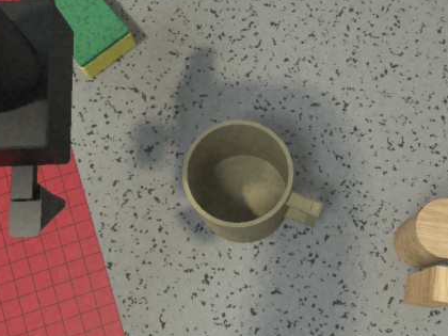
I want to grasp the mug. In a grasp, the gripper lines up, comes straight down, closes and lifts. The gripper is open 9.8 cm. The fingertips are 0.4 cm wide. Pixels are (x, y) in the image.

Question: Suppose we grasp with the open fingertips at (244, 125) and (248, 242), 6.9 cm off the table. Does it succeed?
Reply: Yes.
